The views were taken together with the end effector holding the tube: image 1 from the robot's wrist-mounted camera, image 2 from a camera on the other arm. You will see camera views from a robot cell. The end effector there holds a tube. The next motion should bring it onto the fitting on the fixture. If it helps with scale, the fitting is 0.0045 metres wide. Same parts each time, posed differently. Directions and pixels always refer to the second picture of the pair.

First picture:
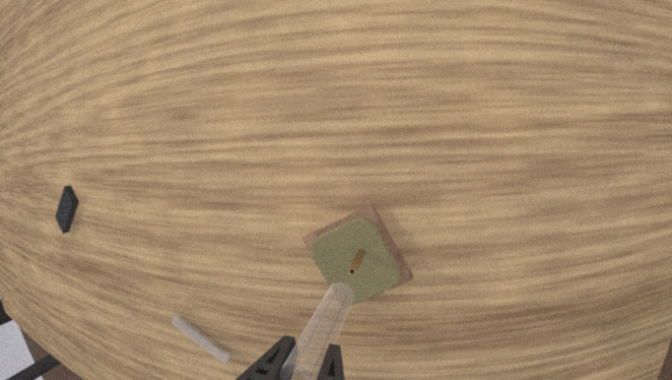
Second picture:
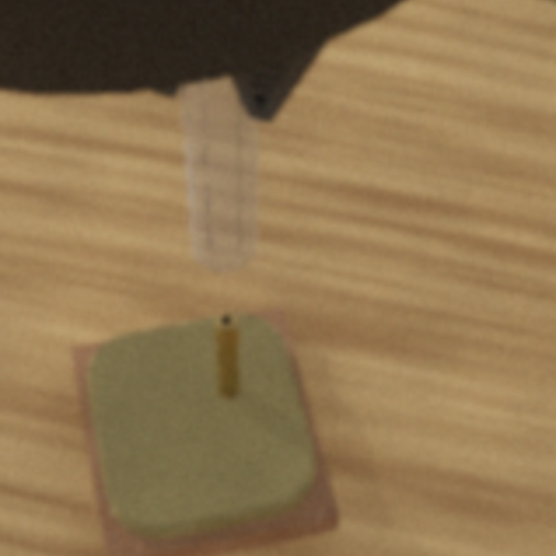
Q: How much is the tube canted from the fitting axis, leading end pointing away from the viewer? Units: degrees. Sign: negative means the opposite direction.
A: 0
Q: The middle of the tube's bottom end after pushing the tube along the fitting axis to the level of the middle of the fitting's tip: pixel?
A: (226, 320)

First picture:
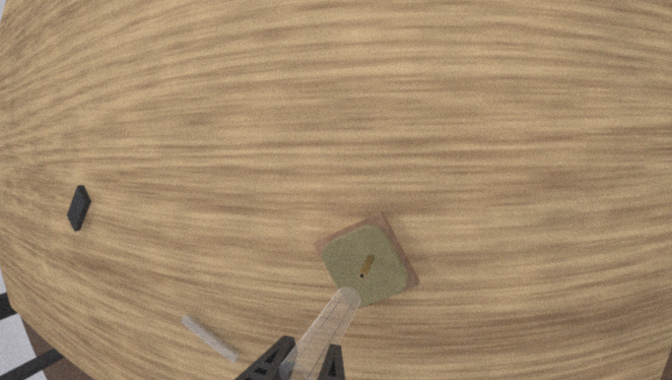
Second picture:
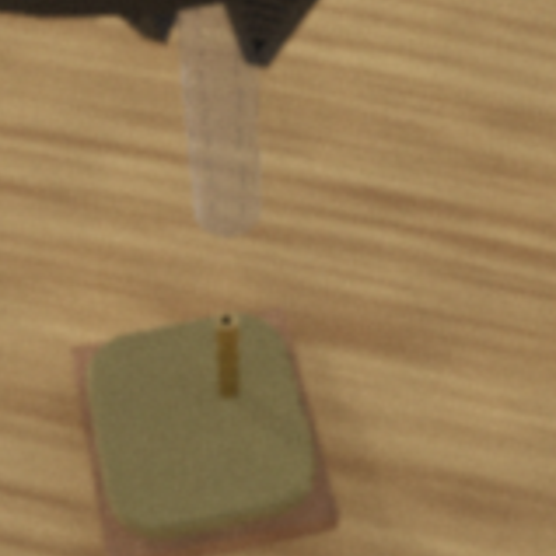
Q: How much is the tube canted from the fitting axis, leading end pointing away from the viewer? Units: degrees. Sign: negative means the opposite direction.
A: -2
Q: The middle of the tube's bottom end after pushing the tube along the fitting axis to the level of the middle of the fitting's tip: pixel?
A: (230, 309)

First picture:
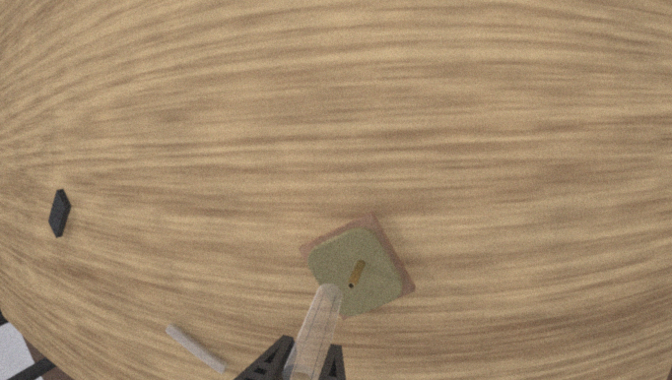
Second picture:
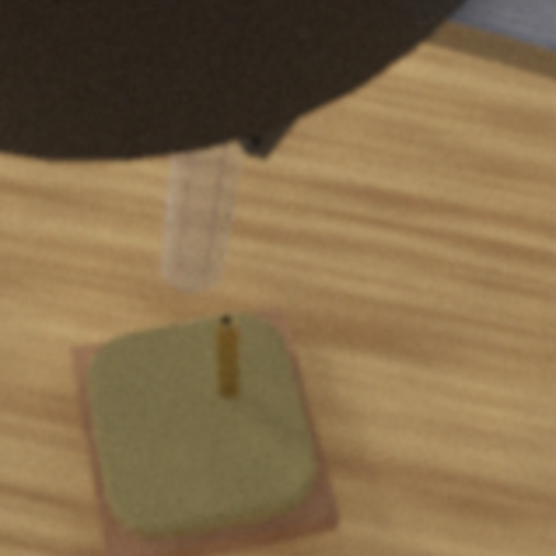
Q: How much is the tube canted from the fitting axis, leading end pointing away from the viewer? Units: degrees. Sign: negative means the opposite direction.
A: 1
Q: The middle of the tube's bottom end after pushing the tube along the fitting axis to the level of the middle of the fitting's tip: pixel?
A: (195, 306)

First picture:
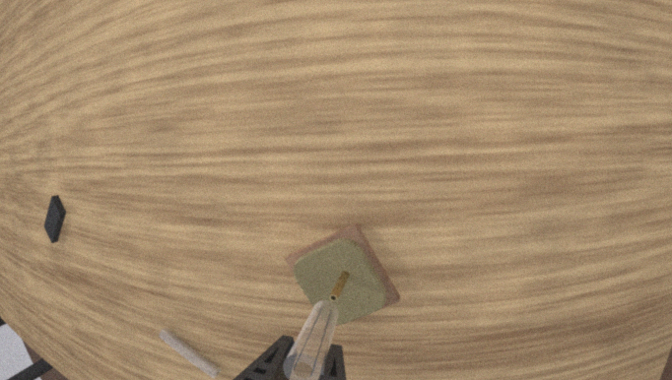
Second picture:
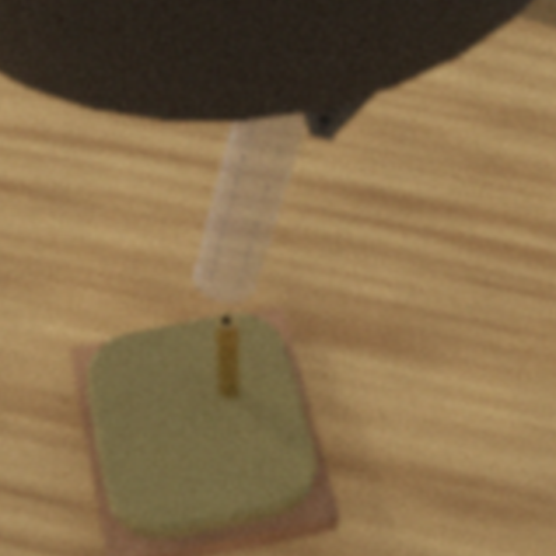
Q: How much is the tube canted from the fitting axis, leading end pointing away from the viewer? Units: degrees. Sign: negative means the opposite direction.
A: -10
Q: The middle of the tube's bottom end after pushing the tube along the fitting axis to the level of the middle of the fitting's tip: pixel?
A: (225, 320)
